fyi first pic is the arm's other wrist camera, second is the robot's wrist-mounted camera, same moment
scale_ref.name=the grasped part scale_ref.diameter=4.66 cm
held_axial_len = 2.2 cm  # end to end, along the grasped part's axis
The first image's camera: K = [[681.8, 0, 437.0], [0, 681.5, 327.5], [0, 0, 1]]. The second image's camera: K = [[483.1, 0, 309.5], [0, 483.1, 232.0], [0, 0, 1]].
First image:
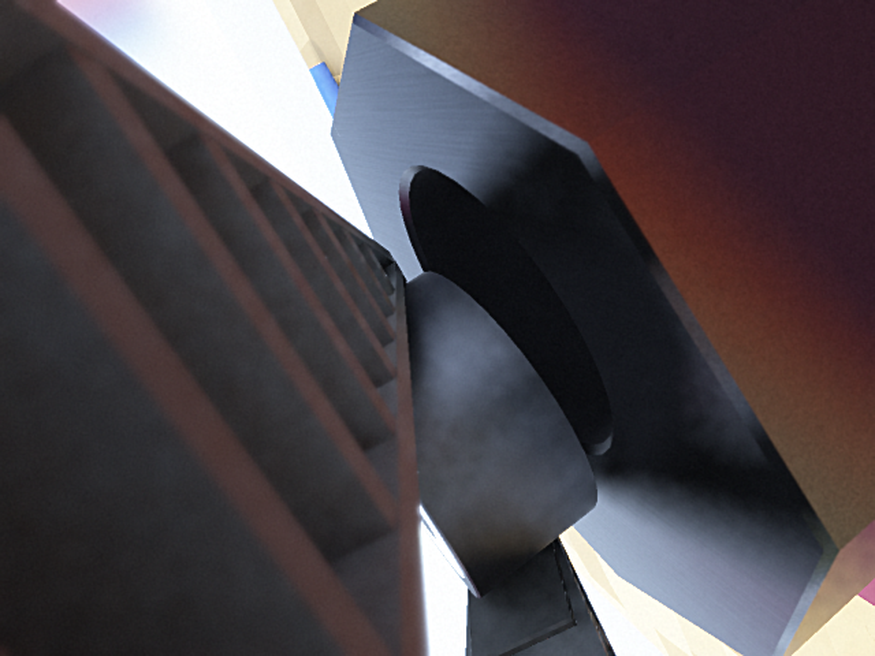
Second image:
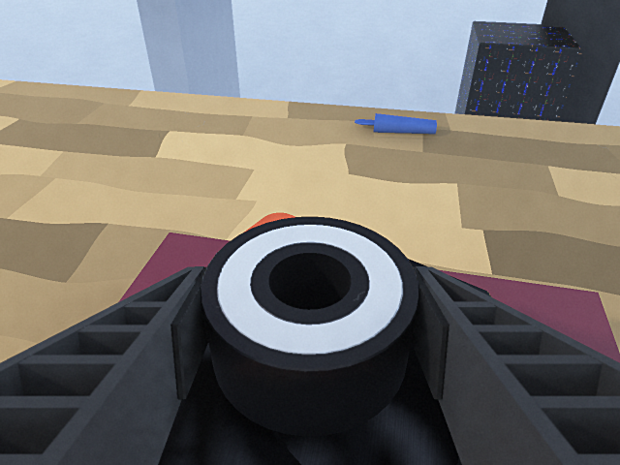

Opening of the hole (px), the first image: [495, 316]
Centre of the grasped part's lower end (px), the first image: [499, 391]
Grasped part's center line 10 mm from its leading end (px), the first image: [450, 427]
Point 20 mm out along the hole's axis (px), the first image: [382, 393]
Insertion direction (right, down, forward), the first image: [0.81, -0.55, 0.21]
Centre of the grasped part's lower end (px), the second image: [309, 345]
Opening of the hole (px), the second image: [371, 386]
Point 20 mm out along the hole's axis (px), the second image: [378, 329]
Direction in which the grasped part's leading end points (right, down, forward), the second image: [0.00, 0.79, 0.61]
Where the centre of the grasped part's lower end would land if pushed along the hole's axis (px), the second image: [309, 352]
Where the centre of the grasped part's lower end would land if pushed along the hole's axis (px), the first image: [512, 382]
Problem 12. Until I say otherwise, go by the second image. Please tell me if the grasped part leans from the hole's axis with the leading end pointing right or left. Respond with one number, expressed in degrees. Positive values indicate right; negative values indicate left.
0
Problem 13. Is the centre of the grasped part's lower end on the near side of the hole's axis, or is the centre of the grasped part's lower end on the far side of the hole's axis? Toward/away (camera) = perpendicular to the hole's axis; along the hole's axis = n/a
Far side
